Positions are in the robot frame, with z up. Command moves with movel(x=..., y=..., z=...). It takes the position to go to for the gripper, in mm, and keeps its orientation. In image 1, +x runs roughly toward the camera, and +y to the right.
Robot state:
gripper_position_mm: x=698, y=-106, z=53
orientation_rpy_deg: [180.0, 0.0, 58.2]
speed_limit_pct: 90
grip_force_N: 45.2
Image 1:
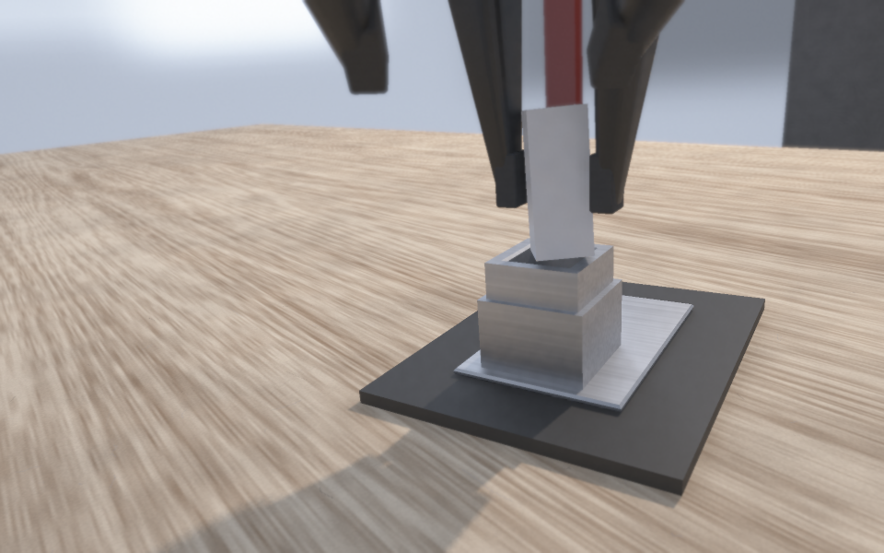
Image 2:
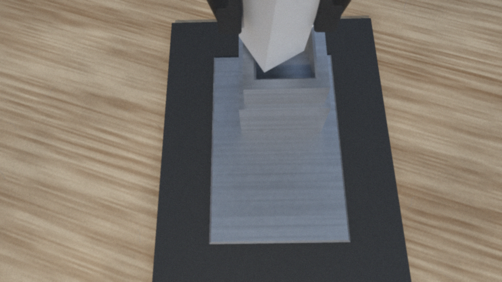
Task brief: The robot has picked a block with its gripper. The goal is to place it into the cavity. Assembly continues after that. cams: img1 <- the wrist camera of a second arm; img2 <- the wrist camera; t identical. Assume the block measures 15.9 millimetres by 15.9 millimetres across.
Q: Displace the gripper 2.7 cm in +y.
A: movel(x=698, y=-79, z=53)
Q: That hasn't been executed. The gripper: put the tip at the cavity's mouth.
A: movel(x=694, y=-109, z=52)
